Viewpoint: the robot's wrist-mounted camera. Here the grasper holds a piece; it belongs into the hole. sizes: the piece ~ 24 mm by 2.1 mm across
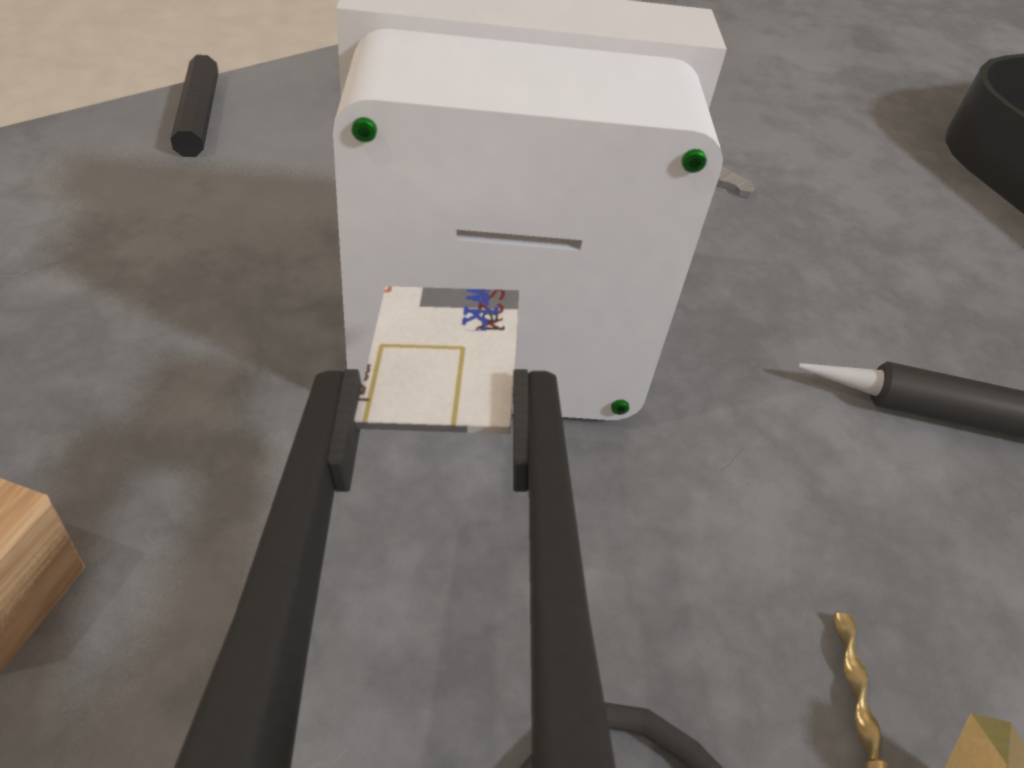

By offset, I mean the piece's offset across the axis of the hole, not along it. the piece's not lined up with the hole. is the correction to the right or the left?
to the right
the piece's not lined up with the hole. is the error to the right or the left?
to the left
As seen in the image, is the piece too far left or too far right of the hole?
Too far left
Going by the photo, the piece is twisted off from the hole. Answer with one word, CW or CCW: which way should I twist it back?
CW
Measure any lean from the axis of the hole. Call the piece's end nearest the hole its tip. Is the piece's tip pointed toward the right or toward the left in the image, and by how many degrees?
Toward the right, 3°
